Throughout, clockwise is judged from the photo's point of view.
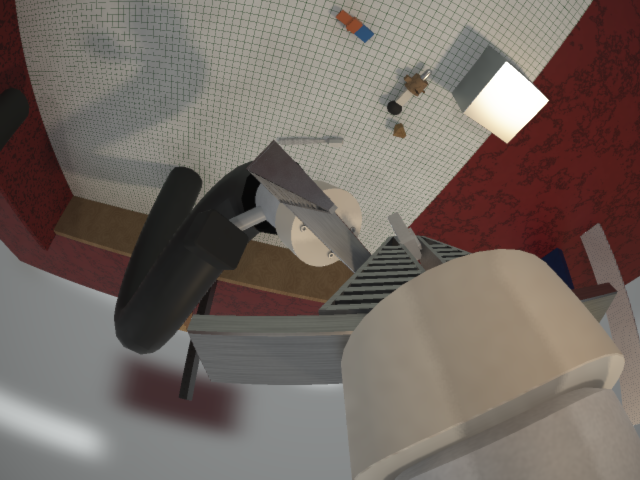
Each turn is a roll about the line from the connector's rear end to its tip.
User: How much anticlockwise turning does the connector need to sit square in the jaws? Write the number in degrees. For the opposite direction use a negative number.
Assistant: -29
